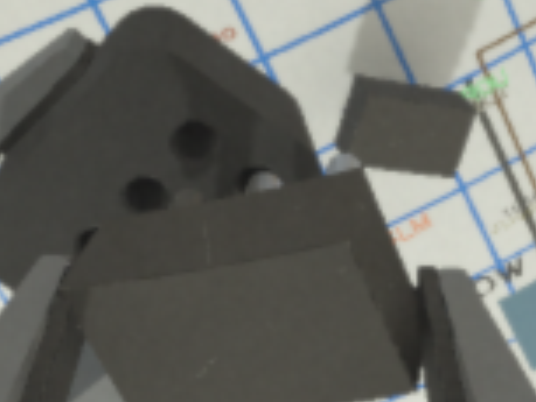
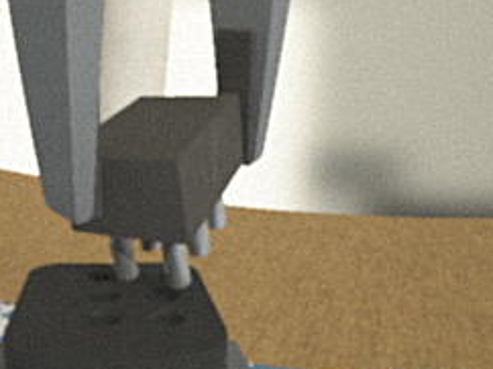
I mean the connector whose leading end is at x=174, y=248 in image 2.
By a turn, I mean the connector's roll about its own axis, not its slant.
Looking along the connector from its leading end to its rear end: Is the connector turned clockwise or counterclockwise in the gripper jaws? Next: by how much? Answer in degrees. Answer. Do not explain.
Clockwise, 22 degrees
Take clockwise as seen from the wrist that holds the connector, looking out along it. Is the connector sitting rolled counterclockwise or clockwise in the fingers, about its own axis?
Counterclockwise
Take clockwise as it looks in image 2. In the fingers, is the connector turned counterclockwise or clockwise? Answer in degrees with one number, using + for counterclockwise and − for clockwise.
22
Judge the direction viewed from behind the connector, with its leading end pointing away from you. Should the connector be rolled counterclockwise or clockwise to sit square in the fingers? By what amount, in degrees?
Clockwise, 22 degrees
